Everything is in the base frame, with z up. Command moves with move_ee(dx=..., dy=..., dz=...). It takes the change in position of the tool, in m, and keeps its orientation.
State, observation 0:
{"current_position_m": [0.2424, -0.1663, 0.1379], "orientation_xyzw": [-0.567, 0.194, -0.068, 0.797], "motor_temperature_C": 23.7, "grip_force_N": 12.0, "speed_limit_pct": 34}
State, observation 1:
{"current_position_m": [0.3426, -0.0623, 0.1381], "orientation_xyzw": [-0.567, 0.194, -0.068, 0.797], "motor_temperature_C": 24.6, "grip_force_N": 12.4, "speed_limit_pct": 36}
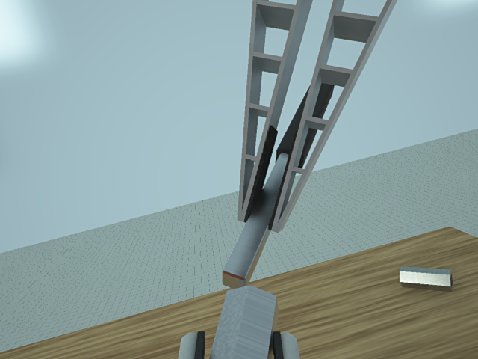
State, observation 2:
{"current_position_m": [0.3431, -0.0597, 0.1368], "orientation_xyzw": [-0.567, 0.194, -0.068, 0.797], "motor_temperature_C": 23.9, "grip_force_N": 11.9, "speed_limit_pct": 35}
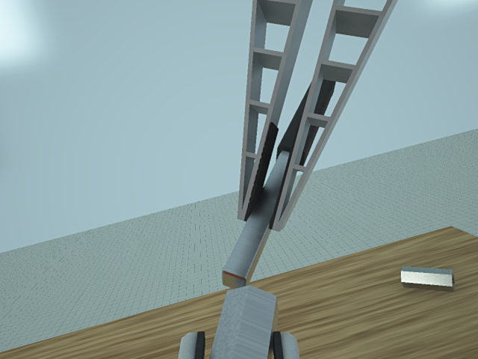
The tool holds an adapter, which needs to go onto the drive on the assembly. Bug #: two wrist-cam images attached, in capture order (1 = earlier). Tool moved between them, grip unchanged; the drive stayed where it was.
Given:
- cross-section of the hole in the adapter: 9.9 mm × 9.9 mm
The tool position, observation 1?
[0.3426, -0.0623, 0.1381]
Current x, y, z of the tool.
[0.3431, -0.0597, 0.1368]
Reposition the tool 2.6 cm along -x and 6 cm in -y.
move_ee(dx=-0.0260, dy=-0.0600, dz=0.0000)
